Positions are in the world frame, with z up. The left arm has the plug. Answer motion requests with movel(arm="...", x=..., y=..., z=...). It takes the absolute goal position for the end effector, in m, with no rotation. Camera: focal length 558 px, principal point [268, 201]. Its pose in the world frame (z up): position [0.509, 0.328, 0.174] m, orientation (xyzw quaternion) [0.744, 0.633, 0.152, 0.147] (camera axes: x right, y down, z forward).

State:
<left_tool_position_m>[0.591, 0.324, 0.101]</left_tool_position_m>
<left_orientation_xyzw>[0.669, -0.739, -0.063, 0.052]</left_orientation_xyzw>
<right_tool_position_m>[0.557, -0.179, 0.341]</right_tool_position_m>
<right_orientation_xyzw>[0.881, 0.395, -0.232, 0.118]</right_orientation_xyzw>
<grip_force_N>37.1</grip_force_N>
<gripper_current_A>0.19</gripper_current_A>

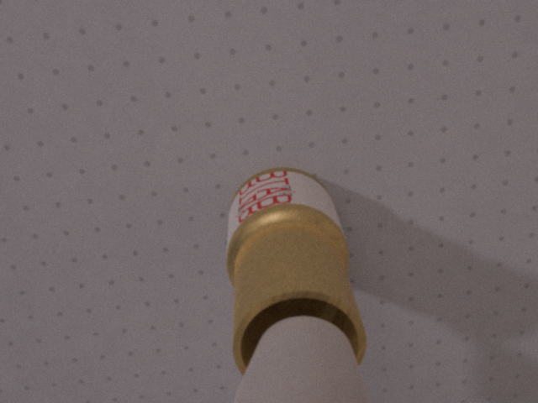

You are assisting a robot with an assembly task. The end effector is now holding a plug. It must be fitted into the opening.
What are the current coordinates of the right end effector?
[0.557, -0.179, 0.341]
